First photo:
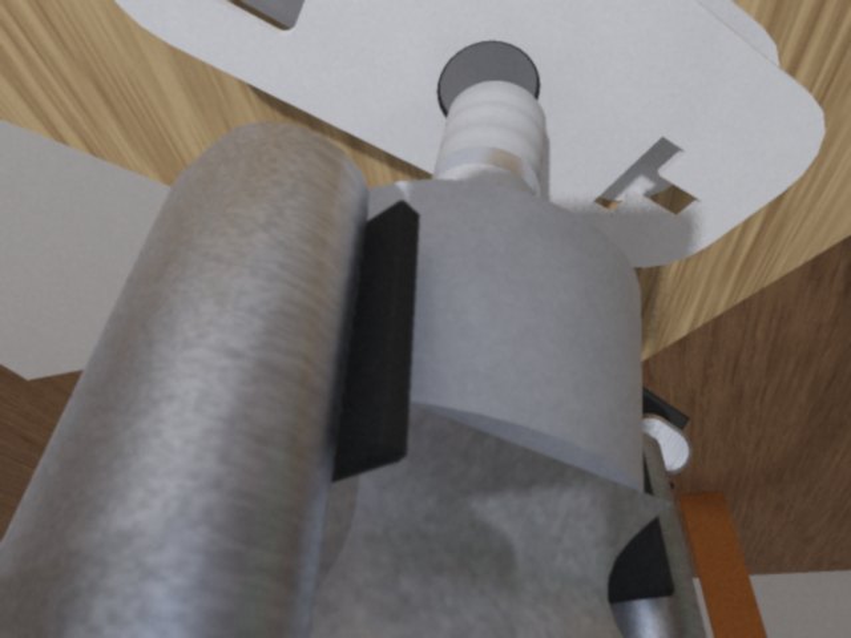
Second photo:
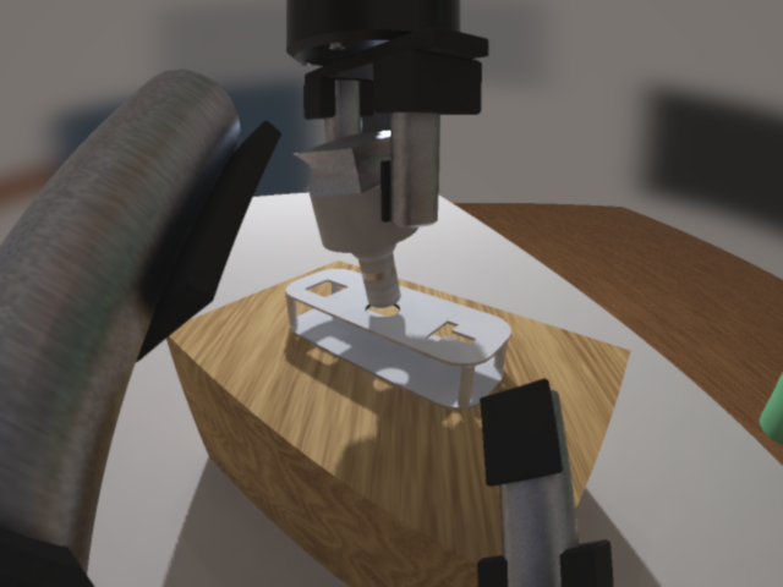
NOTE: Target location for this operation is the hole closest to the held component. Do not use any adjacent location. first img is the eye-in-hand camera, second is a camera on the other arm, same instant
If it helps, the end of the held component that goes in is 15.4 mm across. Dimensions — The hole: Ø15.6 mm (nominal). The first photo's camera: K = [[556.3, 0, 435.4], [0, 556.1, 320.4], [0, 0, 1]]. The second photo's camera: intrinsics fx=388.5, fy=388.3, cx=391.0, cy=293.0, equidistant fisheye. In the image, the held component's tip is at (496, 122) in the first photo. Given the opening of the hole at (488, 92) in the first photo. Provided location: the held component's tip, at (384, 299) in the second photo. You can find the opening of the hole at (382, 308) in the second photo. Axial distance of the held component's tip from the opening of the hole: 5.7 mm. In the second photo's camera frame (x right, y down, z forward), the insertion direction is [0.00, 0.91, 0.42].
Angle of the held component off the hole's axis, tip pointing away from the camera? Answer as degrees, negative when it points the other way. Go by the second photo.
5

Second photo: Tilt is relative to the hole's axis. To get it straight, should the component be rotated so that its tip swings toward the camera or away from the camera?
Toward the camera
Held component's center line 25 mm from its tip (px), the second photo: (374, 249)

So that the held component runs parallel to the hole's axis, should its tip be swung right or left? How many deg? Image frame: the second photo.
10° left

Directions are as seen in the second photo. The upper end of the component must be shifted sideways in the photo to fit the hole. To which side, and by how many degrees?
Right, 10°
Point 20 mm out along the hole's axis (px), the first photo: (493, 171)

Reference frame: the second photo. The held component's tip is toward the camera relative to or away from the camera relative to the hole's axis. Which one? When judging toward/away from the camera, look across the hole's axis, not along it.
Toward

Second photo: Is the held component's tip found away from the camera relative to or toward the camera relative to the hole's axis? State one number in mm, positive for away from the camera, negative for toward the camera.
-1.9

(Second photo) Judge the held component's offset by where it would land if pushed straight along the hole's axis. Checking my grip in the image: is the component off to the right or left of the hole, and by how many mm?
Right, 0.9 mm
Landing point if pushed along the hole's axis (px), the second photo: (384, 310)
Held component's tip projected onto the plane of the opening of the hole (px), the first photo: (495, 102)

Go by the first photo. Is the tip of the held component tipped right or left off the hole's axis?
Right
